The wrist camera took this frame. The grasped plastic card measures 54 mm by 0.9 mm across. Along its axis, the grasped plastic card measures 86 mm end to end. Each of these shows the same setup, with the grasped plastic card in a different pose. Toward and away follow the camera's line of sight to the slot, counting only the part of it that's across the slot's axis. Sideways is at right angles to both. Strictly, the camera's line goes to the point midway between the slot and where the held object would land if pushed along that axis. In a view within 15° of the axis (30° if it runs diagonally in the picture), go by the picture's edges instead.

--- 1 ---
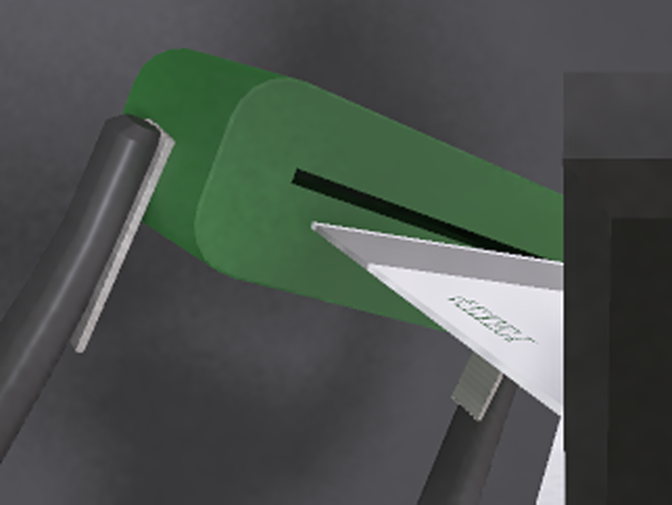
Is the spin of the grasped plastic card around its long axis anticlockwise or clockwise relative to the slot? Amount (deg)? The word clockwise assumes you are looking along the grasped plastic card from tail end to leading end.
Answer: Anticlockwise, 10 degrees
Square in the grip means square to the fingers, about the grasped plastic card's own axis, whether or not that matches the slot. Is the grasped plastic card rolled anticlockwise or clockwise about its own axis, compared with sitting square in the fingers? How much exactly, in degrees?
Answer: Clockwise, 19 degrees
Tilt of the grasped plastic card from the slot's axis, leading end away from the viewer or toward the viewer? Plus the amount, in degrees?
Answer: Away, 12 degrees
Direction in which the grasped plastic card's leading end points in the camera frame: [-0.51, -0.26, 0.82]

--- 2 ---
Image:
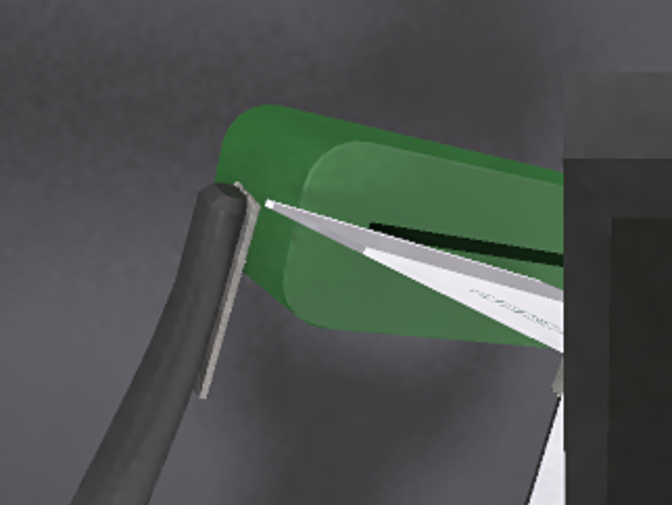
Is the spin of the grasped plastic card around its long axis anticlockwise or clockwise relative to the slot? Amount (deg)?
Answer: Clockwise, 7 degrees
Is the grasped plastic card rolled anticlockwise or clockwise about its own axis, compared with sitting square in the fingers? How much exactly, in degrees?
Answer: Clockwise, 28 degrees
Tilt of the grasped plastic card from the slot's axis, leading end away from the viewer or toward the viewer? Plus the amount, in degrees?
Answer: Toward, 6 degrees
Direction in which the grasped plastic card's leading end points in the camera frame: [-0.68, -0.28, 0.68]

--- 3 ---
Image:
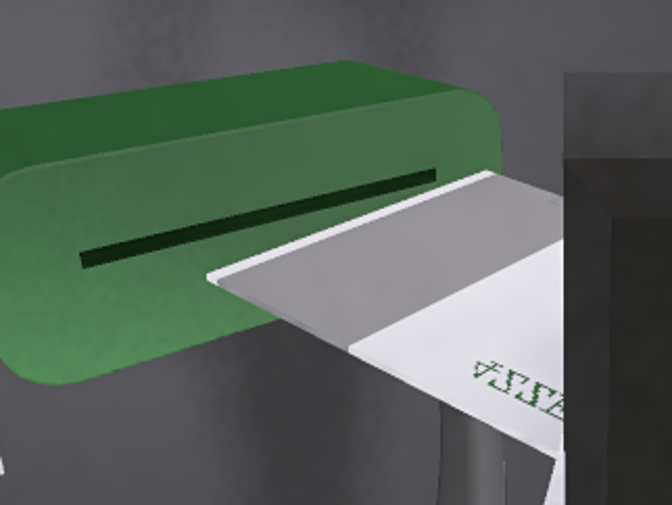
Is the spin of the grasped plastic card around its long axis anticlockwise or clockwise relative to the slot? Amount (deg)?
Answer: Clockwise, 1 degree
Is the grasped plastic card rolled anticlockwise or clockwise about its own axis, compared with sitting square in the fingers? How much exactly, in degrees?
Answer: Anticlockwise, 1 degree
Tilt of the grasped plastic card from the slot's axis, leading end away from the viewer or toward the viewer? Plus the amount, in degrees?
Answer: Toward, 14 degrees
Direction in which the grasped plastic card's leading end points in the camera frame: [-0.81, -0.32, 0.49]

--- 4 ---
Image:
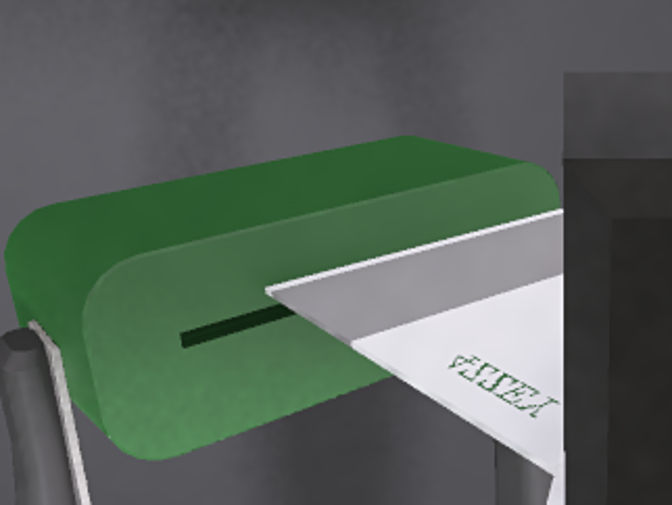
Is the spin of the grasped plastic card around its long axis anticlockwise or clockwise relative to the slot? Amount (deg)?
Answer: 0 degrees
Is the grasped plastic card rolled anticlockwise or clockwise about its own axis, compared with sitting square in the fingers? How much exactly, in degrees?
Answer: 0 degrees
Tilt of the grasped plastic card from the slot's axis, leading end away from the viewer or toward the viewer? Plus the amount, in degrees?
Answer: Away, 1 degree
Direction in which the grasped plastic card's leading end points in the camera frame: [-0.65, -0.25, 0.72]
